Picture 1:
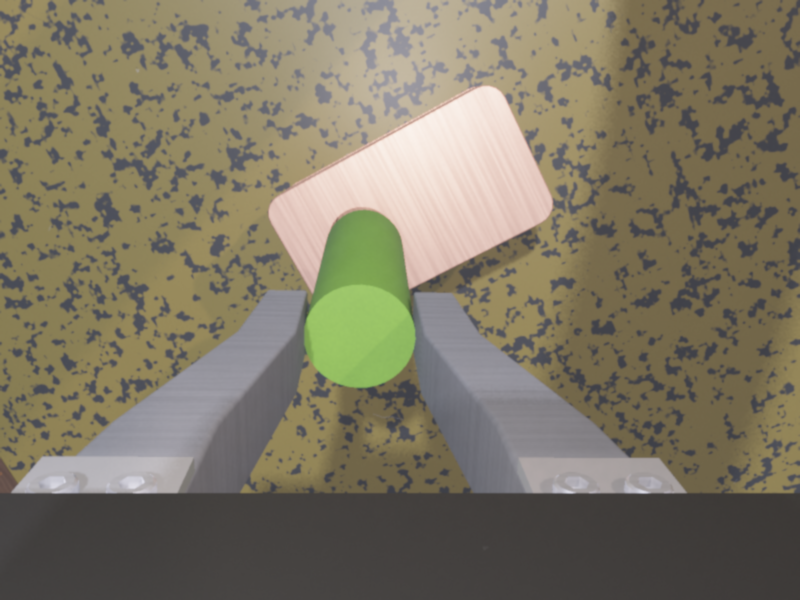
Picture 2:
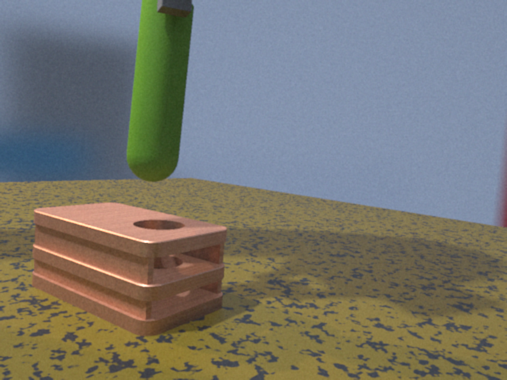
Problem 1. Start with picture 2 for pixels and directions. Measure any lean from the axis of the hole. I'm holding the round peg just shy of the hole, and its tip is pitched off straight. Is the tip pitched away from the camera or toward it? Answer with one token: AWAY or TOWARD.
TOWARD
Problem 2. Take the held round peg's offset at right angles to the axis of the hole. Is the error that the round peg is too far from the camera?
Yes
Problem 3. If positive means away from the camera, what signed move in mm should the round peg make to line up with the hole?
-1.1 mm
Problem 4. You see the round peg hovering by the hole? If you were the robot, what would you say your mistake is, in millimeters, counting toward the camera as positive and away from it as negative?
-1.1 mm
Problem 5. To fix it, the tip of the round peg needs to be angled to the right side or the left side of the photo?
It needs to be angled to the right side.
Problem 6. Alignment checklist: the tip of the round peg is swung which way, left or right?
left
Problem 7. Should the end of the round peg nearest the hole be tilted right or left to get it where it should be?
right
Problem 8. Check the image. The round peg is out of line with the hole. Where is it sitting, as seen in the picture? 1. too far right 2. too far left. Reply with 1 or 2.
2
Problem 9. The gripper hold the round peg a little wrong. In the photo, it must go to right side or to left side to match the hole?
Right side
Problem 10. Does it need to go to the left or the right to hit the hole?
right
